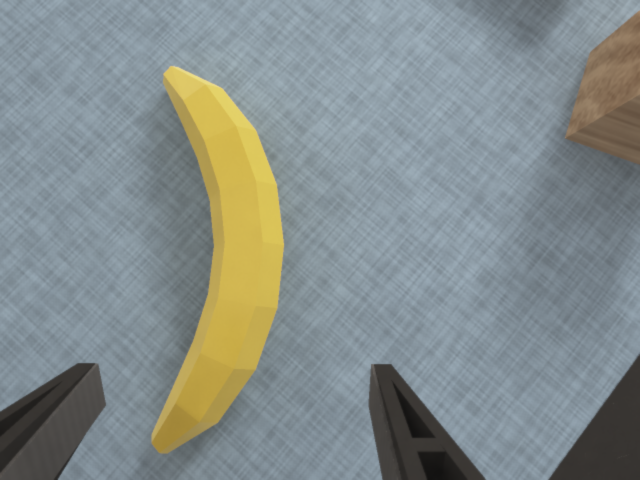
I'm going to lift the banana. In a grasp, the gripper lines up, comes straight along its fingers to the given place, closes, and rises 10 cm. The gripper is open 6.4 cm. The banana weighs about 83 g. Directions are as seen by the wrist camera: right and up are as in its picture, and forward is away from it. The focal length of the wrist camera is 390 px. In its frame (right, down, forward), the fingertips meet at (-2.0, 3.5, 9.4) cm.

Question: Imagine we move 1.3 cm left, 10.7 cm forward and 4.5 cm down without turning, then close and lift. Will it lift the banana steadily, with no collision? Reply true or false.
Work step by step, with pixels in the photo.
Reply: Open fingertips: (193, 394) and (317, 394)
Their height above the table: -2.4 cm
Way in: a finger hits the banana at (166, 447).
Answer: false
